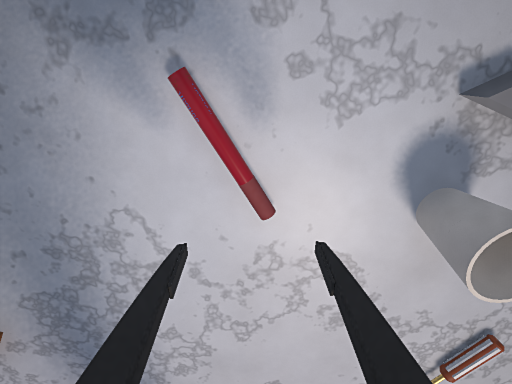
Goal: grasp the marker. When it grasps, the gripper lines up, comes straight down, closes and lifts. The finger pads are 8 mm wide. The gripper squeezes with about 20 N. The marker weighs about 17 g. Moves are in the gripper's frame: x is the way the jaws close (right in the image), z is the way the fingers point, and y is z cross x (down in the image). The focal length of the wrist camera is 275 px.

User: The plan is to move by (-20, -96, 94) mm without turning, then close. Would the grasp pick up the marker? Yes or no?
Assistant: No
